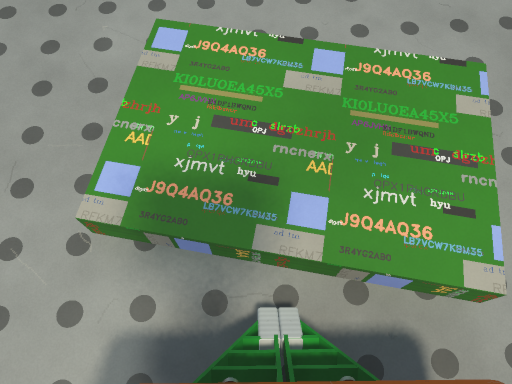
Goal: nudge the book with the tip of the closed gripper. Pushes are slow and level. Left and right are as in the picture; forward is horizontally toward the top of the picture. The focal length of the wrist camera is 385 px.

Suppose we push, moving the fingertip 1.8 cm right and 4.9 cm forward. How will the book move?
It slides, and turns counterclockwise by about 10° (seen from above).

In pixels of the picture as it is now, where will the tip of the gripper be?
(313, 208)

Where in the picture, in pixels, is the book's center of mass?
(299, 144)
